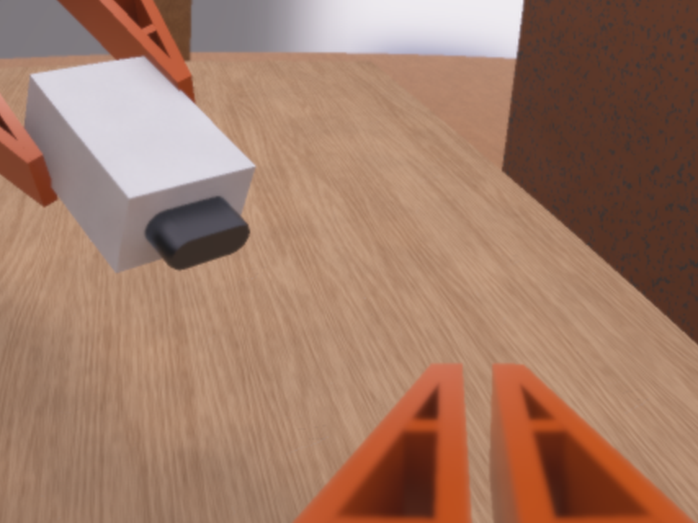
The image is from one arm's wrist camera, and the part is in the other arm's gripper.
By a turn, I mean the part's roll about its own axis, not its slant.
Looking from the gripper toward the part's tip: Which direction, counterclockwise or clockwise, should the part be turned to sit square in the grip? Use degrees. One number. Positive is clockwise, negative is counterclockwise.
21
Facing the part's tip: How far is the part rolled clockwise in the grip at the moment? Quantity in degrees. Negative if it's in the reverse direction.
21
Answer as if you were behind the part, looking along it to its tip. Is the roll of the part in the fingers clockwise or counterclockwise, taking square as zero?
Counterclockwise
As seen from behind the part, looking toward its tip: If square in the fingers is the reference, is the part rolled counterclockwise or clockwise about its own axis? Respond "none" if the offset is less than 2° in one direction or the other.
Counterclockwise
